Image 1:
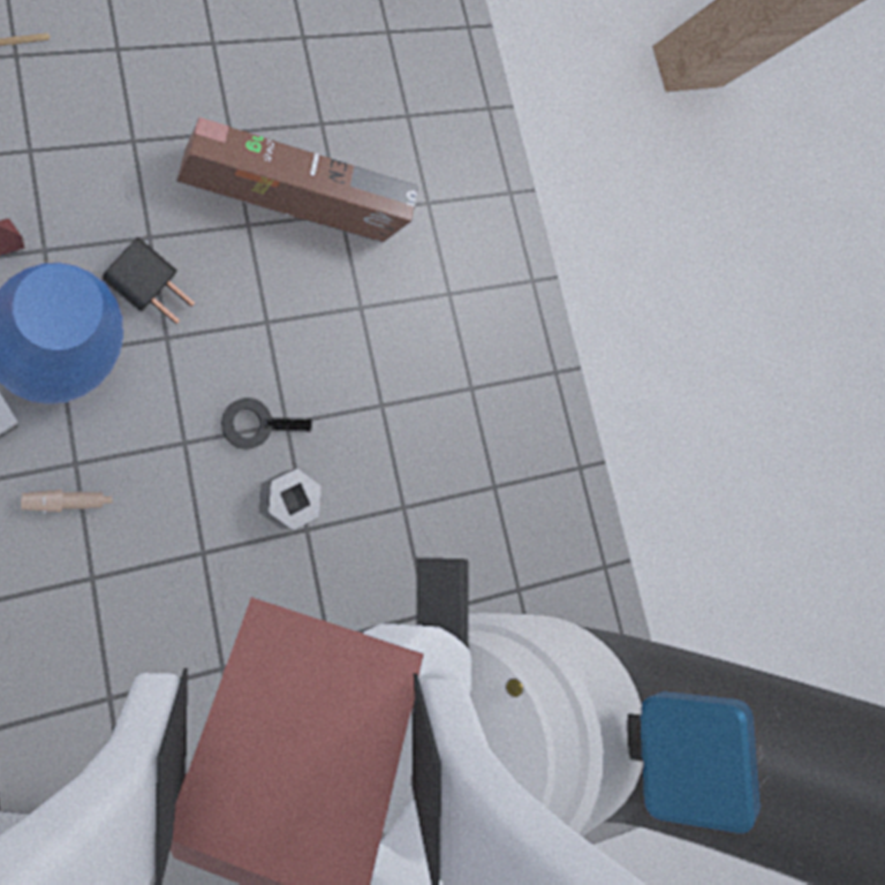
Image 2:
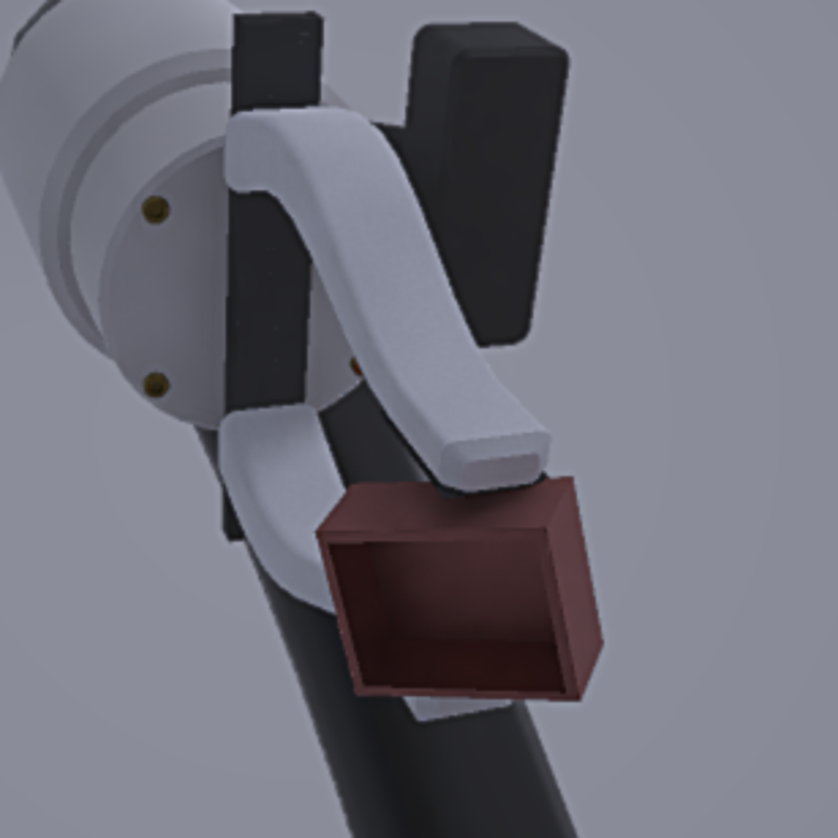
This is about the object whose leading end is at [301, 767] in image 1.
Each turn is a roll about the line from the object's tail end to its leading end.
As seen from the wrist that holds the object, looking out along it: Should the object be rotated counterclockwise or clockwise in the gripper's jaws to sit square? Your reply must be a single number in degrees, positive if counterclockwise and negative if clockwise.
17

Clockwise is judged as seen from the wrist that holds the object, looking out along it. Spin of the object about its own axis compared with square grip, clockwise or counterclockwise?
clockwise

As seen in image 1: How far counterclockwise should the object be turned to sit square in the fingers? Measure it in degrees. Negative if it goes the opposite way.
17
